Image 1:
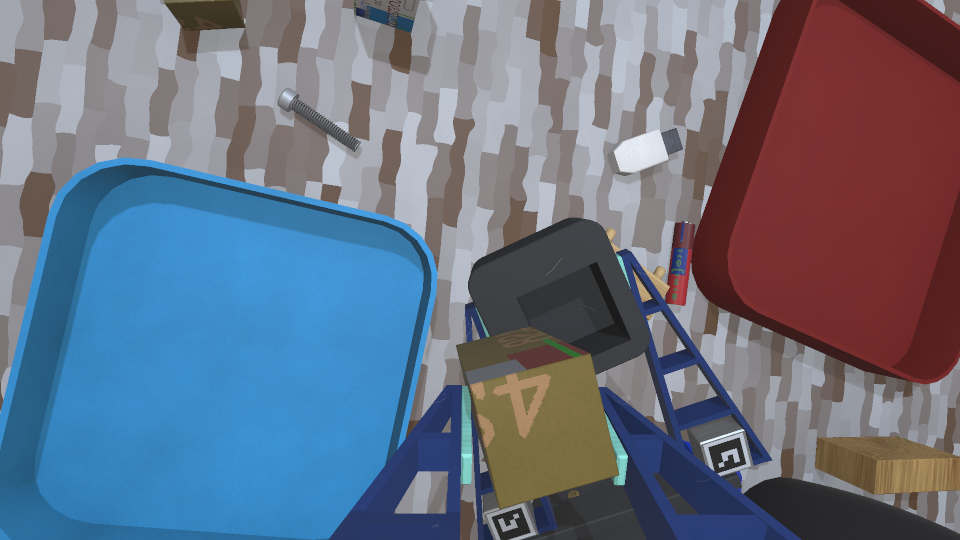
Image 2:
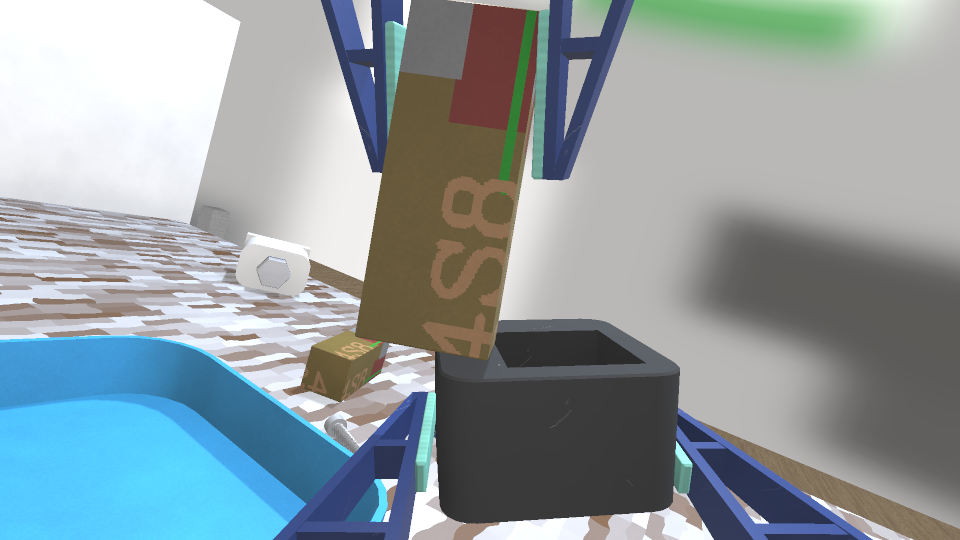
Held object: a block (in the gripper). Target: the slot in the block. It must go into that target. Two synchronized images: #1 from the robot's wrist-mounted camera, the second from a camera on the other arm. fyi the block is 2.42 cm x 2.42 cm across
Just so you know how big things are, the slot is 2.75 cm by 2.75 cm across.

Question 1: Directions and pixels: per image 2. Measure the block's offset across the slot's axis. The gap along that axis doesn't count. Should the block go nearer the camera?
No
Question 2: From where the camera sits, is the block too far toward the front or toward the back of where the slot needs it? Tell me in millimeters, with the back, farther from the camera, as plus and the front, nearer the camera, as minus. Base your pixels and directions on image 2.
-10 mm
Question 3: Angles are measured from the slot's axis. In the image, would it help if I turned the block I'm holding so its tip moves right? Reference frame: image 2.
Yes
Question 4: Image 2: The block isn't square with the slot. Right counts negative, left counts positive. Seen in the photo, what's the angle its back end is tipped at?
-9°
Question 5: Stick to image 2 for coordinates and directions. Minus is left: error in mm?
-27 mm
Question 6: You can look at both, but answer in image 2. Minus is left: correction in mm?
27 mm
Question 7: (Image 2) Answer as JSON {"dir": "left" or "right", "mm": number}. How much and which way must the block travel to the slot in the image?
{"dir": "right", "mm": 27}
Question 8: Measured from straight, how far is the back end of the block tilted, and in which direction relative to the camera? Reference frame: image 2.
7°, away from the camera
